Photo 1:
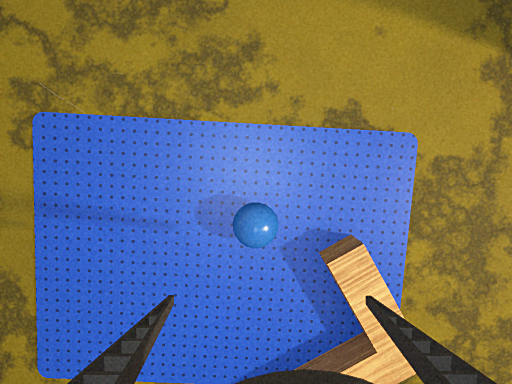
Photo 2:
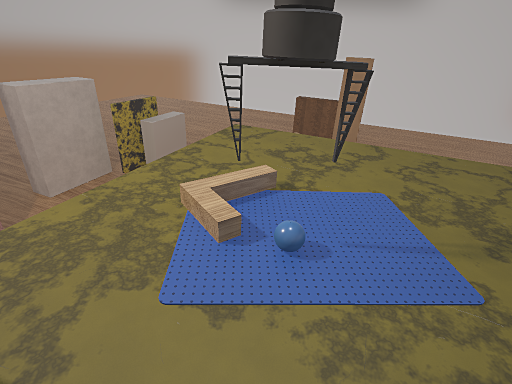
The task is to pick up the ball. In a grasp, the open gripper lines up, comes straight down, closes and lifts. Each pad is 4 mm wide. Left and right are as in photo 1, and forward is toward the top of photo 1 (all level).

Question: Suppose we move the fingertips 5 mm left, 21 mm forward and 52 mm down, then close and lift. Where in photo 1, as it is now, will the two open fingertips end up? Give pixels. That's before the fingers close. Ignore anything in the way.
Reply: [185, 233] and [330, 234]

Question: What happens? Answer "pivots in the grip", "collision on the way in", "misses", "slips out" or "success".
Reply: misses
